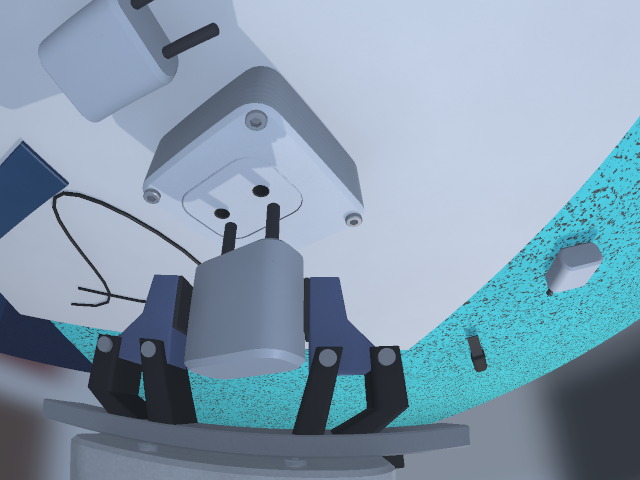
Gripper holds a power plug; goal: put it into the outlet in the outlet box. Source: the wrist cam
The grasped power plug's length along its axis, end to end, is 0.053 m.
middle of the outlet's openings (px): (240, 202)
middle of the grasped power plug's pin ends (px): (251, 215)
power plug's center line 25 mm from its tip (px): (246, 279)
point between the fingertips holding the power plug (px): (246, 285)
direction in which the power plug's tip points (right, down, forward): [-0.04, -0.83, 0.56]
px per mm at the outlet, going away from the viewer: 1.9
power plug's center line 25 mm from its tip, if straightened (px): (246, 278)
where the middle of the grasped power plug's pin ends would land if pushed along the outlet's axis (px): (252, 204)
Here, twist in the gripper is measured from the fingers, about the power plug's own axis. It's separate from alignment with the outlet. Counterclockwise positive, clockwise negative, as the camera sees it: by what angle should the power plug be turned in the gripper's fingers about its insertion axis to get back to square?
-30.3°
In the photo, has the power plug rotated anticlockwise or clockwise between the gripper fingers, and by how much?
It has rotated 30.3° anticlockwise between the fingers.
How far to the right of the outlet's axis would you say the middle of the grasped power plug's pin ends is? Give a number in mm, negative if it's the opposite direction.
4.3
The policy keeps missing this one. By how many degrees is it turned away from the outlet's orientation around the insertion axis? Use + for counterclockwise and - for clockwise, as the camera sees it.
-3.3°
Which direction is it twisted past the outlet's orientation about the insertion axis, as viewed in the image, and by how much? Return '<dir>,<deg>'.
clockwise,3.3
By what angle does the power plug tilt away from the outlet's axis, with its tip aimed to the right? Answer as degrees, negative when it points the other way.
0.3
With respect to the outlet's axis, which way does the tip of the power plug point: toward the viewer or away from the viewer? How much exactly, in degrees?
2.8° toward
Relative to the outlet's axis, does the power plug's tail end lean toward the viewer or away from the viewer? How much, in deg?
2.8° away
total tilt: 2.8°
